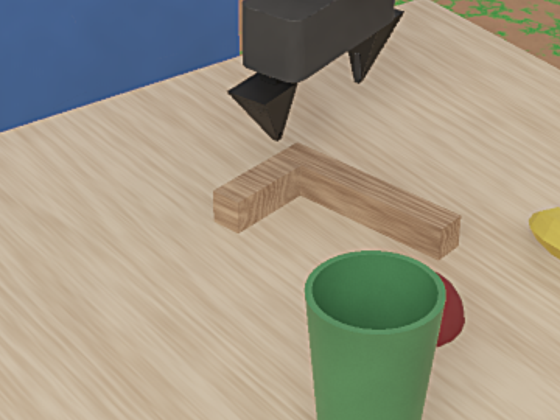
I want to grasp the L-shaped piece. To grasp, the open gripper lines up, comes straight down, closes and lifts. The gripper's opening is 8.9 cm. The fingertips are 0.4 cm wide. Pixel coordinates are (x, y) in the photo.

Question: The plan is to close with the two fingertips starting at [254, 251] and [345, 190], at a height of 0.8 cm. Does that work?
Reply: No
